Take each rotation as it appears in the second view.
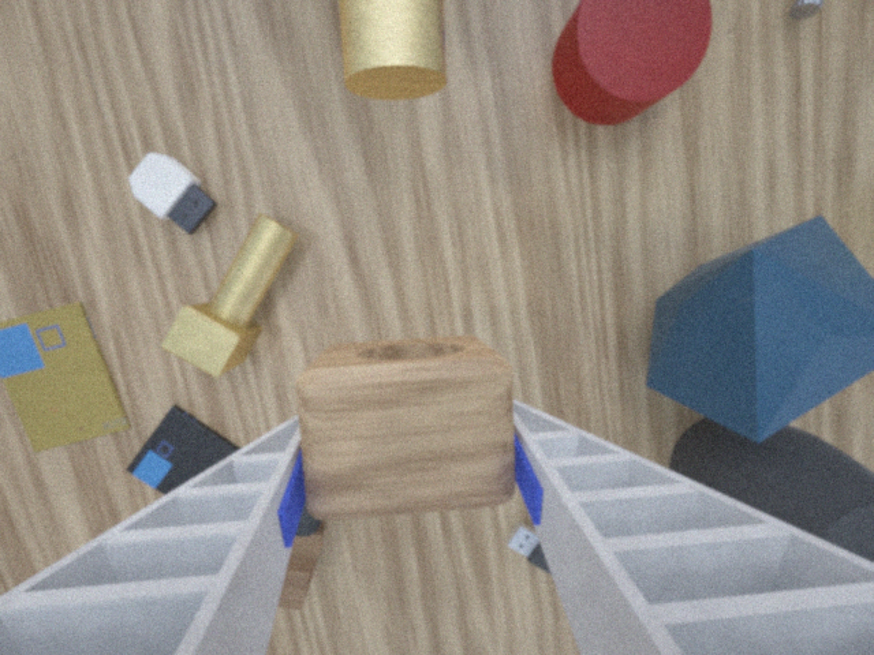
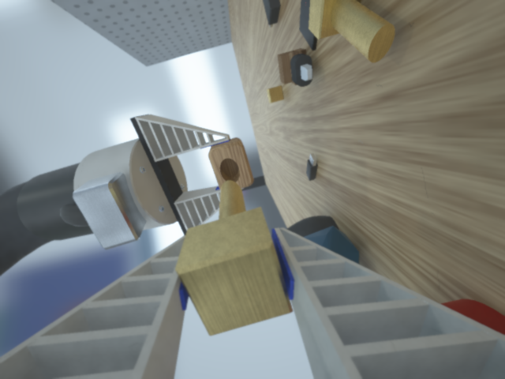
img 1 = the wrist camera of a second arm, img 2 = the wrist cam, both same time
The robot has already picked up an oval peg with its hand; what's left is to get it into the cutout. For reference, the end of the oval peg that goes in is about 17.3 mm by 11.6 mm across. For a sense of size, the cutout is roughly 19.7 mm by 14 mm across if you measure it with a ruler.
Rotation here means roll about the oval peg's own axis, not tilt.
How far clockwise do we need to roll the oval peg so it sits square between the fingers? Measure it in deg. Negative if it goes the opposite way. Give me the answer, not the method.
+14
